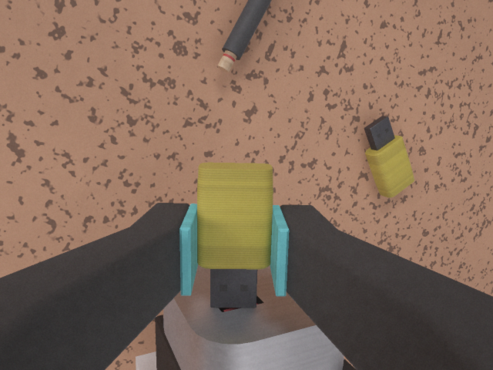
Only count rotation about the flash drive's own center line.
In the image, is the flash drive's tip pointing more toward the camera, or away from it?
away
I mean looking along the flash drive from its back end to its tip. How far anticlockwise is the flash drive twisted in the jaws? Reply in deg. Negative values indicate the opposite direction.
0
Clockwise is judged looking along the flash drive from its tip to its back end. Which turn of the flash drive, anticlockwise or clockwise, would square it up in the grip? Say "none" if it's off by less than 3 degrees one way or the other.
none
